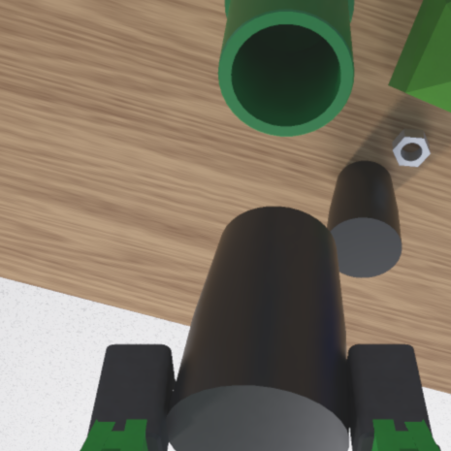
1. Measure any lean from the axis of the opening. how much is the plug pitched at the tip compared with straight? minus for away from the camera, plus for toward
+2°
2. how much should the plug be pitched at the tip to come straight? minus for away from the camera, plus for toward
-2°
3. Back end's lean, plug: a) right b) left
b
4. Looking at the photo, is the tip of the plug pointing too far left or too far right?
It's pointing too far right.
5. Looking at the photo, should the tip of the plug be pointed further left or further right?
It should be pointed further left.
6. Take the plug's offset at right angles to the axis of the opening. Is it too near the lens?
No
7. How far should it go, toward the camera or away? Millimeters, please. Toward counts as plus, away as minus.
+4.8 mm
